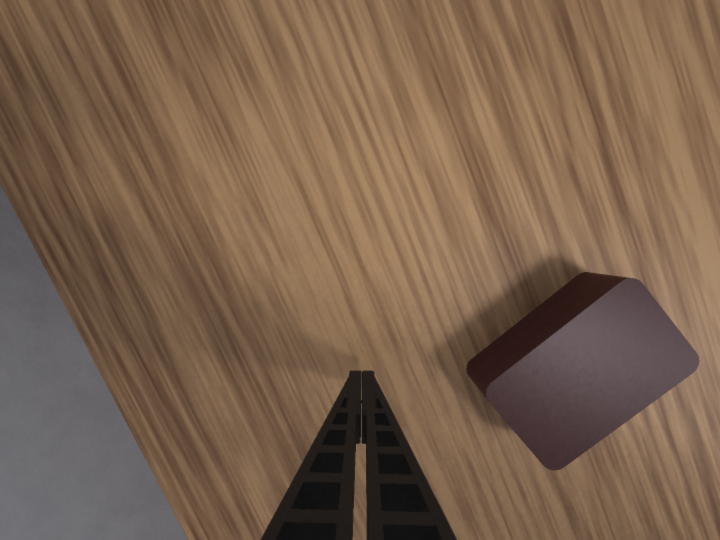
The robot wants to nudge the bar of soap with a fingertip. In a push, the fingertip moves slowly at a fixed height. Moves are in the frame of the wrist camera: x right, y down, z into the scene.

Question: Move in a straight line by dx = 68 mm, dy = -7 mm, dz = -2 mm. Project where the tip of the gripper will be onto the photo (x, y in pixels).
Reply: (509, 368)

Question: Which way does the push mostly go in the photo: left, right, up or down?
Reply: right

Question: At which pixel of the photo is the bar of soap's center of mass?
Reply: (571, 365)

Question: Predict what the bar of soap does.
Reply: It slides along with almost no turn.

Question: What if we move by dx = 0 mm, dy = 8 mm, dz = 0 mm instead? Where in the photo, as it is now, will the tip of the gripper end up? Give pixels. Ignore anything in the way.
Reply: (361, 399)

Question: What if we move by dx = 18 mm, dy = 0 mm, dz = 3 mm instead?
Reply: (398, 379)

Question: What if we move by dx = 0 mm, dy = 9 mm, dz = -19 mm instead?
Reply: (362, 424)

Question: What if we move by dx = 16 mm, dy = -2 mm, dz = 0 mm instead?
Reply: (396, 377)
